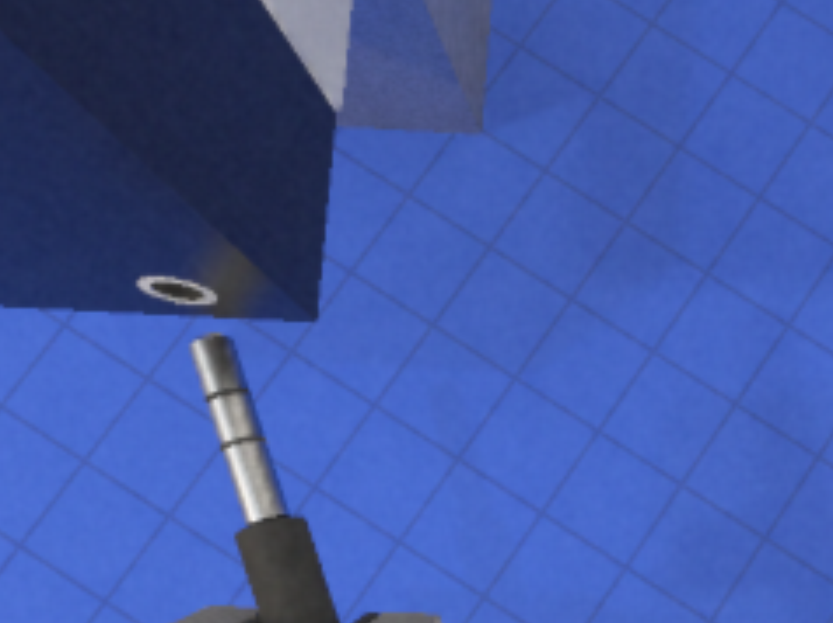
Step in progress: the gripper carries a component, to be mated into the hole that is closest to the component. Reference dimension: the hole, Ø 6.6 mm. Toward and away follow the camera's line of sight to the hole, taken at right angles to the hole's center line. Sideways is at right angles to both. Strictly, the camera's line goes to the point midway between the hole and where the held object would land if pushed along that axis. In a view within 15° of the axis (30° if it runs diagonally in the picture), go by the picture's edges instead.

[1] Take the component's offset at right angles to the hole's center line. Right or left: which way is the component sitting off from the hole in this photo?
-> right

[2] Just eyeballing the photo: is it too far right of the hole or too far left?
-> It's too far right.

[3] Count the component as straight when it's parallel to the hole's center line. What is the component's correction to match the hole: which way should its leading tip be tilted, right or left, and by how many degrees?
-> Right, 21 degrees

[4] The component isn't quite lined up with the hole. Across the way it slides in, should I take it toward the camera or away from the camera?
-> toward

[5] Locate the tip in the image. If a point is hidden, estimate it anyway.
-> (209, 338)

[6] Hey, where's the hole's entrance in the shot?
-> (178, 291)

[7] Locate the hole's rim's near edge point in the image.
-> (178, 283)

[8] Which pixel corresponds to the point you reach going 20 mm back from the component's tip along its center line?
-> (250, 464)

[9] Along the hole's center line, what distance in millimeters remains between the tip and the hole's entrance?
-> 2.0 mm

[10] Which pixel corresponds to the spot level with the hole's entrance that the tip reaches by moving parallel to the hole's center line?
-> (210, 325)

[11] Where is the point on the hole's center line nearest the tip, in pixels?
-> (176, 304)

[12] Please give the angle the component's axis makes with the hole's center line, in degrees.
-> 21
